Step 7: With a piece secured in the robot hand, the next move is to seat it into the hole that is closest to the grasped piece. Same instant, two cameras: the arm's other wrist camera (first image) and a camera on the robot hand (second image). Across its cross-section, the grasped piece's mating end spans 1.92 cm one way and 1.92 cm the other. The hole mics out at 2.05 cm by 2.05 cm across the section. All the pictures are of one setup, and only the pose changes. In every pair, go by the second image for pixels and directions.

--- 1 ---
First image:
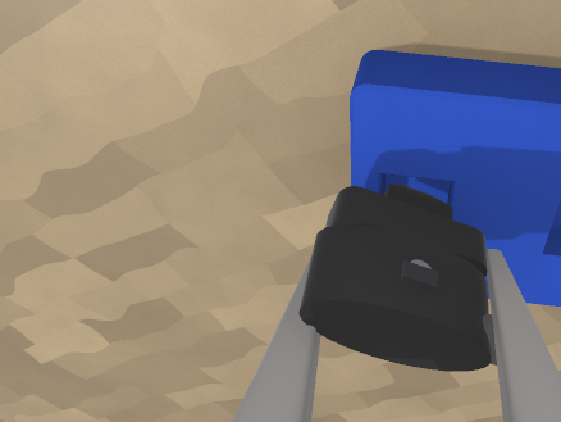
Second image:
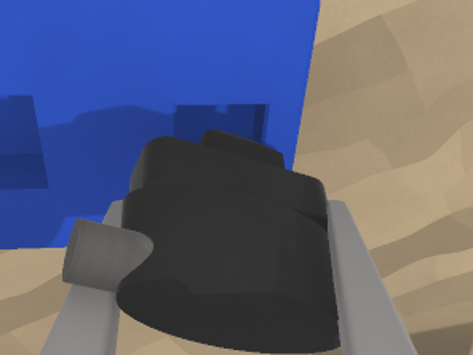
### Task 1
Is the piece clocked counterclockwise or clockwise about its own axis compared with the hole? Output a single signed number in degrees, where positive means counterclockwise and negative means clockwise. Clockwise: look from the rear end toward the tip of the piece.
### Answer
-20

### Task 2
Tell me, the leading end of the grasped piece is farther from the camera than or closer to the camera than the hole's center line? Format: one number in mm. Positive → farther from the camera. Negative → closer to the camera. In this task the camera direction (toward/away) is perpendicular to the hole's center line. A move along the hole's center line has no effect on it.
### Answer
2.4

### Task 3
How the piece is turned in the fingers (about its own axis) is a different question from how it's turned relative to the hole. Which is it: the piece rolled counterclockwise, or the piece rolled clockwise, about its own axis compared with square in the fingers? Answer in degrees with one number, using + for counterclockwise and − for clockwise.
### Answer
-23

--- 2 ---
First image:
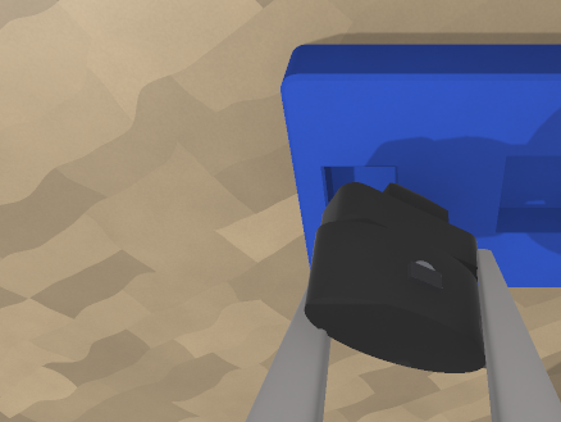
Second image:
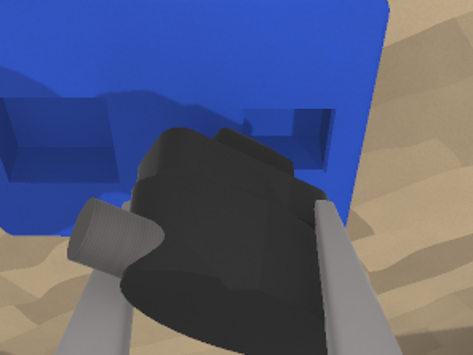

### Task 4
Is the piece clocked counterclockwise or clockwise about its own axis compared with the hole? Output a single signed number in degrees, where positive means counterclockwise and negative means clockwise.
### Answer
-32

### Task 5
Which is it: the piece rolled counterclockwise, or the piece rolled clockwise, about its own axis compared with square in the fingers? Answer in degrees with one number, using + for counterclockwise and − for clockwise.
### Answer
-32

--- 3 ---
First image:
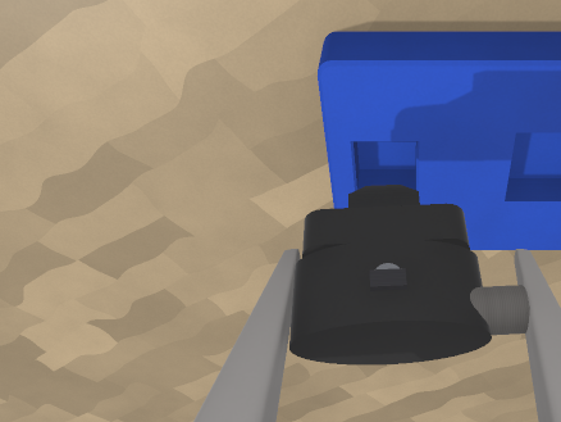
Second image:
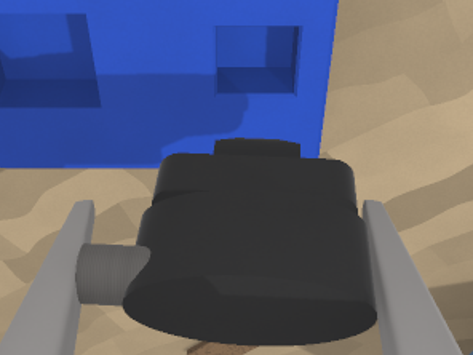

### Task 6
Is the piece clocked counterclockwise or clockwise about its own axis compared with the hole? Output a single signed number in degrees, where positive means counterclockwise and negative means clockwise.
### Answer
0

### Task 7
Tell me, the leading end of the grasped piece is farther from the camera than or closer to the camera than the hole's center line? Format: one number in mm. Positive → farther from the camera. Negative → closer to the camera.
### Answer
8.9

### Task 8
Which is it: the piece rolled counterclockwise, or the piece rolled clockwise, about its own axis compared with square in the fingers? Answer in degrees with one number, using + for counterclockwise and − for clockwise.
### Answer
0

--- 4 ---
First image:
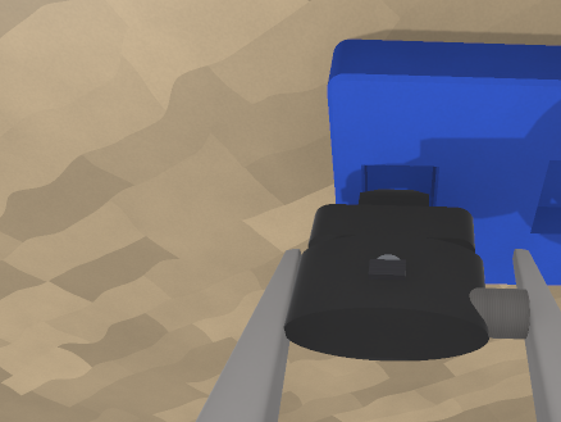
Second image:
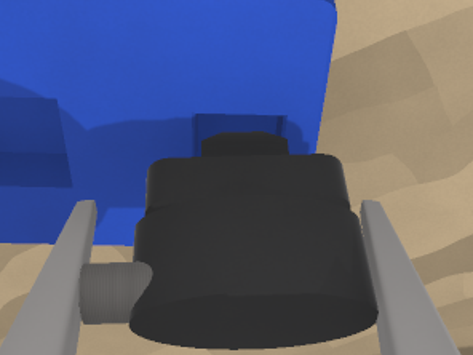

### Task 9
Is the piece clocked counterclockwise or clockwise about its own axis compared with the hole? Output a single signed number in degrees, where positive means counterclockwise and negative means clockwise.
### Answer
2

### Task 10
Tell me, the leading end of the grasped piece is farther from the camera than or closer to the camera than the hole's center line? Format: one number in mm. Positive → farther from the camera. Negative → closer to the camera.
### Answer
-1.9

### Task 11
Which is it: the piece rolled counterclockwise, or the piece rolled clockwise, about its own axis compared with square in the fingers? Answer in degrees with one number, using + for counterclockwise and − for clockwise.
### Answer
0
